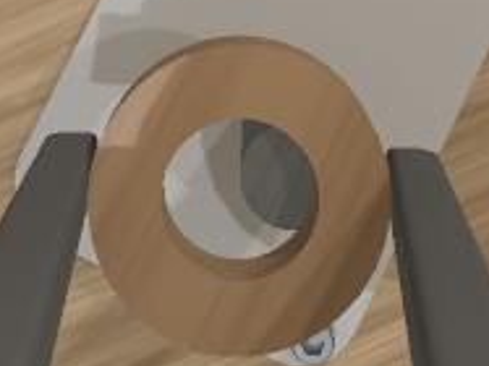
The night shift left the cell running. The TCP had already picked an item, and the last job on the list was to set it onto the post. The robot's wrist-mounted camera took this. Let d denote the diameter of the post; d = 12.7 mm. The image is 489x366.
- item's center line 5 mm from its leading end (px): (240, 199)
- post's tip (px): (291, 176)
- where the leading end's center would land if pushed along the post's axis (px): (239, 173)
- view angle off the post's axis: 20 degrees
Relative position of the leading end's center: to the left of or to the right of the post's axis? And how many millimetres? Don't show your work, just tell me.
left, 6.4 mm
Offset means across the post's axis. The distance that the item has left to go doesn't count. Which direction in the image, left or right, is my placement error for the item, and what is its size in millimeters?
Left, 6.4 mm
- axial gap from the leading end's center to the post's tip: 2.4 mm
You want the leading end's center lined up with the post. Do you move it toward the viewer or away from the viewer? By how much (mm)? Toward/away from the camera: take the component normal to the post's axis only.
away, 0.5 mm
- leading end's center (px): (239, 181)
